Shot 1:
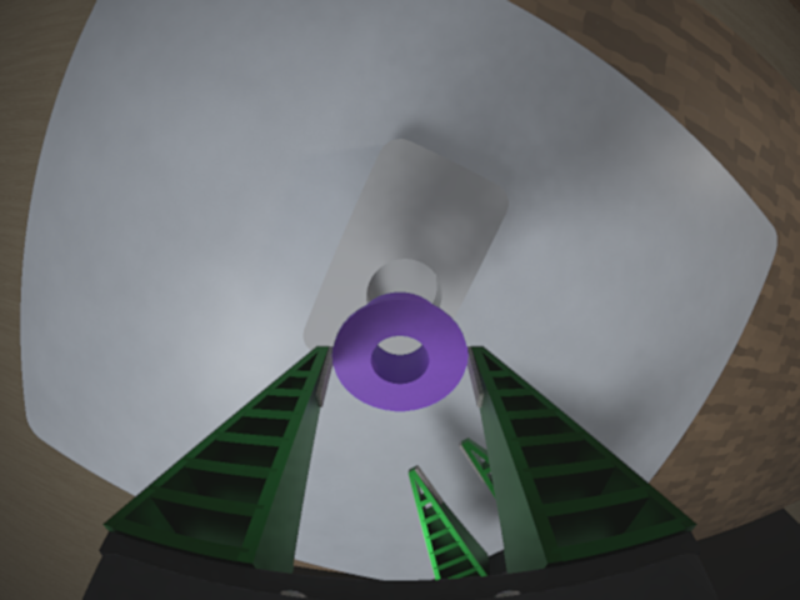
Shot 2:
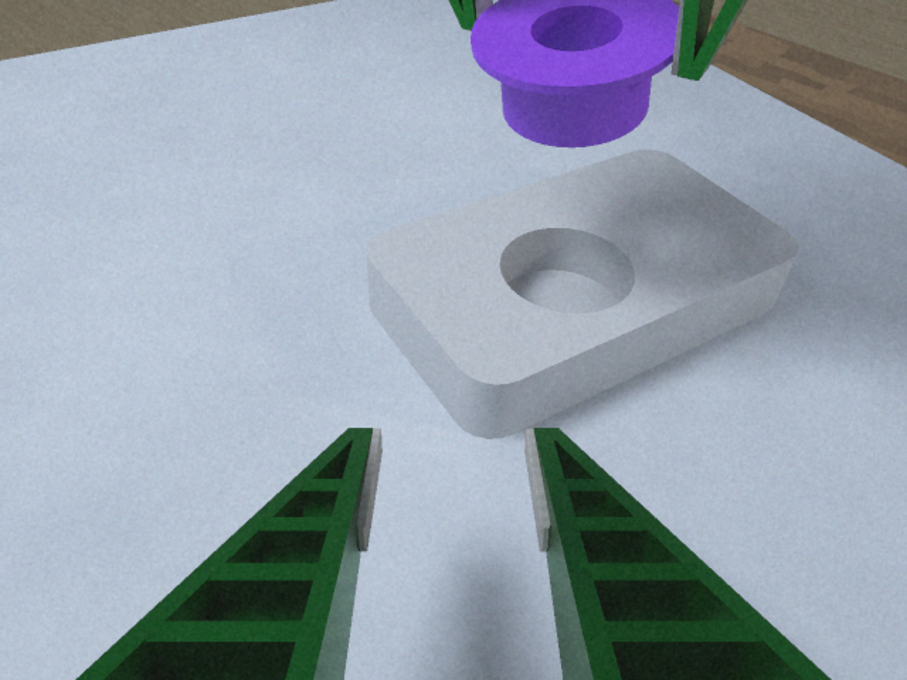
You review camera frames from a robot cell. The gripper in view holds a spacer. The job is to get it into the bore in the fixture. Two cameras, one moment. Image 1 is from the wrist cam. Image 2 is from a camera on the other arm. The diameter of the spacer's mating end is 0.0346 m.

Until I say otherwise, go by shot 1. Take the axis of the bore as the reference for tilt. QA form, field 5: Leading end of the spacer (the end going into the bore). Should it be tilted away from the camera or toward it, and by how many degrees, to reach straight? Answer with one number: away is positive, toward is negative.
8°

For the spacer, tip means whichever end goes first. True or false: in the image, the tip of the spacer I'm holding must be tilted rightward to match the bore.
False

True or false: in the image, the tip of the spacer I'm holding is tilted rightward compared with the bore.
True
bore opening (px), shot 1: [404, 296]
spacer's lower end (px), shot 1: [400, 332]
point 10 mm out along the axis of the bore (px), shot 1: [406, 302]
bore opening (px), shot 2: [567, 267]
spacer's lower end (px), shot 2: [574, 104]
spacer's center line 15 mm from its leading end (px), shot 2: [575, 45]
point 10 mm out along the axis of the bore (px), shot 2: [572, 239]
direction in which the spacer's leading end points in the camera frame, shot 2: [0.11, 0.64, 0.76]
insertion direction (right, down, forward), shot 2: [-0.04, 0.71, 0.70]
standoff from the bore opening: 47.9 mm
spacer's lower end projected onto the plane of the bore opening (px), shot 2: [549, 261]
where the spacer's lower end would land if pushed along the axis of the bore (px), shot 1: [393, 297]
